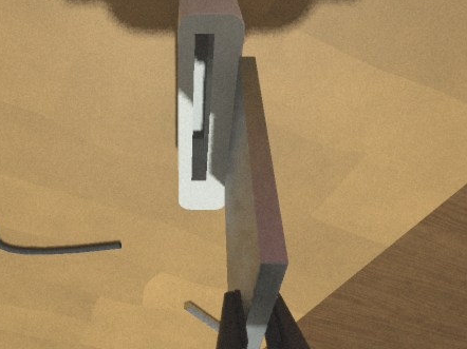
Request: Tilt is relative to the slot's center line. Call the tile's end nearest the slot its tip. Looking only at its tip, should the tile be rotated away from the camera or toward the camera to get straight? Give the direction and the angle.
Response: Away from the camera, 3°
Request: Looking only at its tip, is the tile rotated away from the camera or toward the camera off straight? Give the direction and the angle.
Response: Toward the camera, 3°
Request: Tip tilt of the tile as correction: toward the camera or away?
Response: As correction, the tip should be tilted 3° away from the camera.
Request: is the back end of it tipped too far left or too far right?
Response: left
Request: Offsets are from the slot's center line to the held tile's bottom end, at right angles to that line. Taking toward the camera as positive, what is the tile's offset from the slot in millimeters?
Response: -7 mm
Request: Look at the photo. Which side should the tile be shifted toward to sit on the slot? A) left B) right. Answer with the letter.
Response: A
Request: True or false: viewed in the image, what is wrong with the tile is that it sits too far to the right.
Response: True
